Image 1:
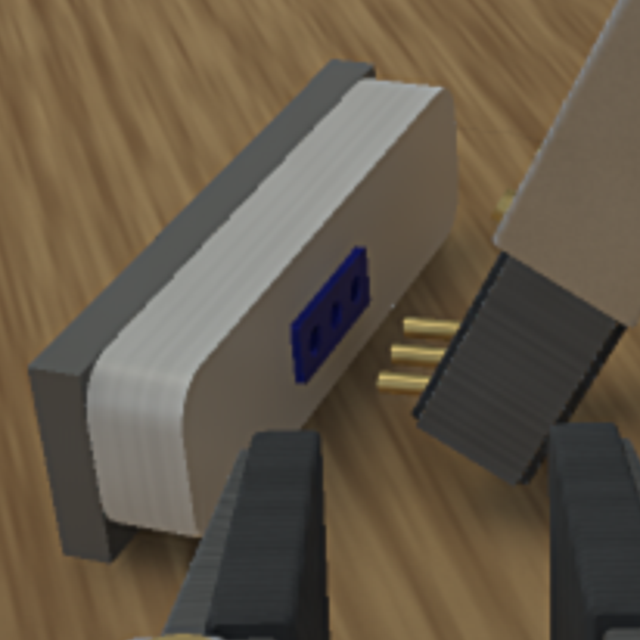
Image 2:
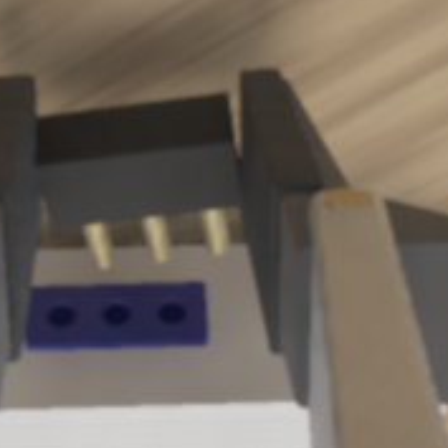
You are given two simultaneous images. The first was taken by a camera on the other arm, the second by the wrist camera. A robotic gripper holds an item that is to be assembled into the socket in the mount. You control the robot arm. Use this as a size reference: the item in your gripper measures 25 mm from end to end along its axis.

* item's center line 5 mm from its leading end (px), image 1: (425, 356)
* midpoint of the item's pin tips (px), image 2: (161, 252)
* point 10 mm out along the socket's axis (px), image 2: (114, 270)
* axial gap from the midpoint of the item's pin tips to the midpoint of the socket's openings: 12 mm
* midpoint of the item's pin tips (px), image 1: (393, 354)

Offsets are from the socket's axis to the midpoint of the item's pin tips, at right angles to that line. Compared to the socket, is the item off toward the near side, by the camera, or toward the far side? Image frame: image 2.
Toward the far side, 1 mm.
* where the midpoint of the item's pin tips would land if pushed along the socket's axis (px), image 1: (320, 342)

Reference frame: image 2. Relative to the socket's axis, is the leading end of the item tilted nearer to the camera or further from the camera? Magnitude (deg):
1.1° nearer

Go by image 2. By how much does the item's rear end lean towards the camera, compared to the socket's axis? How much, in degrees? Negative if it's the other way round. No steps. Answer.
-1.1
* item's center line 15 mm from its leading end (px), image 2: (144, 181)
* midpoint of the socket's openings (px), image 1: (336, 314)
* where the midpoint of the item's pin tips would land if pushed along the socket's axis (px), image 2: (161, 304)
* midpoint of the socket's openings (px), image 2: (116, 312)
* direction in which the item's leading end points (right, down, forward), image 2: [0.15, 0.69, 0.71]

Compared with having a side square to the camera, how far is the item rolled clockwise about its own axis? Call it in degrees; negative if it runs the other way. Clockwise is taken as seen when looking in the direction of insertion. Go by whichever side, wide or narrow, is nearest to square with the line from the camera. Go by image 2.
+8.6

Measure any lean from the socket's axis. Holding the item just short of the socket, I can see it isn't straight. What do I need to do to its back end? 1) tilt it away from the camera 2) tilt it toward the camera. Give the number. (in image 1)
2

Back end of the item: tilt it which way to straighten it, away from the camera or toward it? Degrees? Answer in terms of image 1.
Toward the camera, 7.4°

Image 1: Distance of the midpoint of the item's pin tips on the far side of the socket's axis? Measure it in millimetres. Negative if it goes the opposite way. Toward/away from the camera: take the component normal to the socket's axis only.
-5

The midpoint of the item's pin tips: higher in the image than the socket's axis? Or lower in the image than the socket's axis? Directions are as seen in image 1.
lower

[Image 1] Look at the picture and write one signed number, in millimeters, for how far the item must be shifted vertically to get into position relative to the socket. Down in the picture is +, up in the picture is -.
-5 mm
